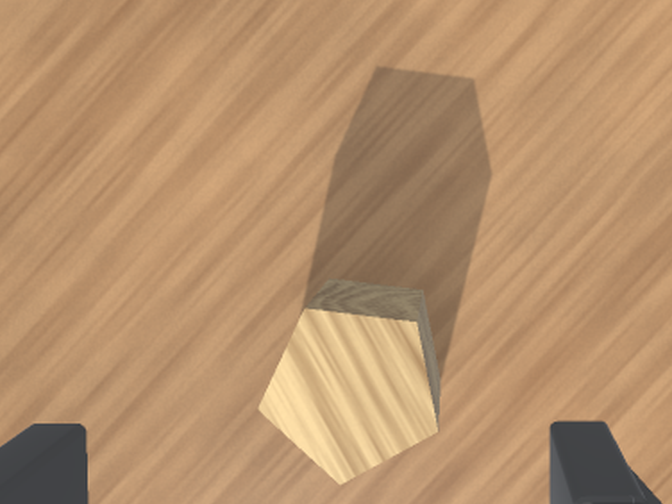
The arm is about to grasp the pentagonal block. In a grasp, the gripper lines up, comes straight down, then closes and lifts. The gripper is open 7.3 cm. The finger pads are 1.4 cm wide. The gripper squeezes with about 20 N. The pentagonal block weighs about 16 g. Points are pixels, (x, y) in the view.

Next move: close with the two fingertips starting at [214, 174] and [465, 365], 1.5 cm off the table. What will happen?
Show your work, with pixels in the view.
Way in: clear.
The fingers overlap it by 1.3 cm from their tips.
They meet a corner or a slope.
That's too steep for friction to hold.
Answer: It slips out as the fingers close.
